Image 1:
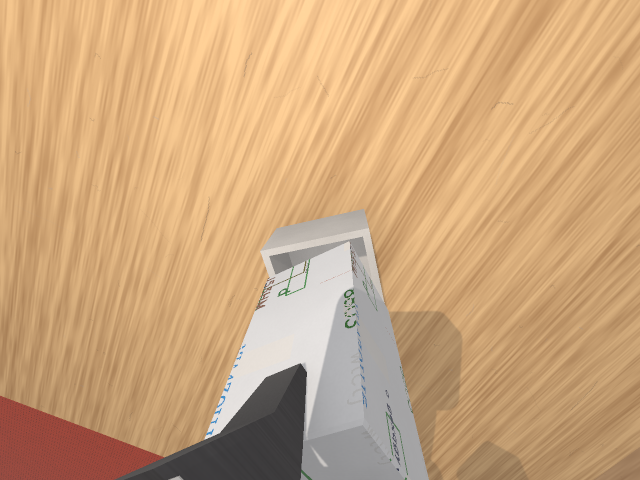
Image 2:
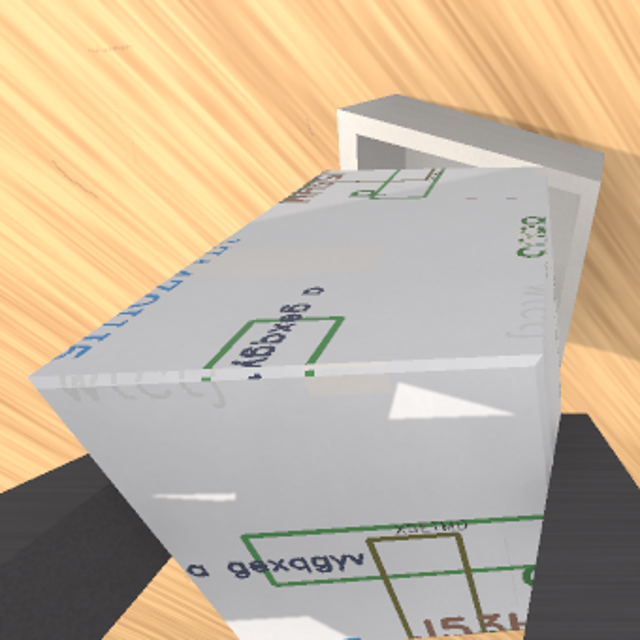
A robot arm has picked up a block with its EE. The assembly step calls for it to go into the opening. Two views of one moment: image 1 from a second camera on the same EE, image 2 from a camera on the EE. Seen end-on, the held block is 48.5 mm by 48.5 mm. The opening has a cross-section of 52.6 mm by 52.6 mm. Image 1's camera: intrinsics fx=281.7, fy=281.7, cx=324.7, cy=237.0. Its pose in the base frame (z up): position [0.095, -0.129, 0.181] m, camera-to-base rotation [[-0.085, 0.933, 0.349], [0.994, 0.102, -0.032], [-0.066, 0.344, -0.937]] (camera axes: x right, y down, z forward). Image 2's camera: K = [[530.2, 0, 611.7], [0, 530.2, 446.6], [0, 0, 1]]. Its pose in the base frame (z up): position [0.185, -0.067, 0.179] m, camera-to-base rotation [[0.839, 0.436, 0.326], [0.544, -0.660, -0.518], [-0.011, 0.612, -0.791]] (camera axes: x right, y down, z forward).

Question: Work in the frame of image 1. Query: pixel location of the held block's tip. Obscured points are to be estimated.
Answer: (329, 293)

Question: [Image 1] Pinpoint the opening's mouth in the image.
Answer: (326, 288)

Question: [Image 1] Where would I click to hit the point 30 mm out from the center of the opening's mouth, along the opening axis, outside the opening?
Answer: (322, 321)

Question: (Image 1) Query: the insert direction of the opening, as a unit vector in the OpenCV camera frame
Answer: [0.07, -0.34, 0.94]

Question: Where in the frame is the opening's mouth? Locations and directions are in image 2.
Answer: (463, 272)

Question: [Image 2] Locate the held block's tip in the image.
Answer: (457, 274)

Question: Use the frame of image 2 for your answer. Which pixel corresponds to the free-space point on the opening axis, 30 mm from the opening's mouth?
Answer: (431, 320)

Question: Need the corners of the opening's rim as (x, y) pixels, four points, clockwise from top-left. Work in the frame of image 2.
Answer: (356, 133), (581, 195), (544, 377), (364, 338)

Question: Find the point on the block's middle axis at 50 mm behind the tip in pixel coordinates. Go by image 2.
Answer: (420, 379)

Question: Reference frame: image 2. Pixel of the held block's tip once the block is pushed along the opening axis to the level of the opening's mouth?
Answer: (463, 265)

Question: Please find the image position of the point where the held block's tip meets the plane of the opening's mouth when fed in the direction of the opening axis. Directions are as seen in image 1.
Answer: (329, 287)

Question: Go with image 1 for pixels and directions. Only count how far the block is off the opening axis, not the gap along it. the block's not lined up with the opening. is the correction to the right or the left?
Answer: to the left

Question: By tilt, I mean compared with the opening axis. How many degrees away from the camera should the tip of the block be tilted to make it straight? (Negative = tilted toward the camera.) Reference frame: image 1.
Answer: 6°

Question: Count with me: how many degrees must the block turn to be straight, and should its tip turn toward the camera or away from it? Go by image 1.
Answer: 6 degrees, away from the camera.

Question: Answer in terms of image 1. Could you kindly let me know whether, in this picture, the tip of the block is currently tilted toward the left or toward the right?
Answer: The tip is tilted toward the left.

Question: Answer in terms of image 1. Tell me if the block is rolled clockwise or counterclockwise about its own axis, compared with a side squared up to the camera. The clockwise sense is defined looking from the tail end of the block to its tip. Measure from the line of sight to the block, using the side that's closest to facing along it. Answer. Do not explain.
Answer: counterclockwise

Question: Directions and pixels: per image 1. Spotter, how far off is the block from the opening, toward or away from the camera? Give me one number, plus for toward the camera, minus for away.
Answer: +0.8 mm

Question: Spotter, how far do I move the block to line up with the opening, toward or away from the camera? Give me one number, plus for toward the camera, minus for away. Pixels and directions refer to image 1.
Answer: -0.8 mm

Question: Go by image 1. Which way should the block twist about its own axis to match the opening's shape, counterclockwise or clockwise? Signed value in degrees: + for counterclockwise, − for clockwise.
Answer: -14

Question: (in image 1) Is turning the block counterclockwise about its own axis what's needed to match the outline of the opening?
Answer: no

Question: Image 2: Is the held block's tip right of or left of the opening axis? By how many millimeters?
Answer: right, 0.4 mm

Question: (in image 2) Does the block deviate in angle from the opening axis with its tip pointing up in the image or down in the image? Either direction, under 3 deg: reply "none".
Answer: none
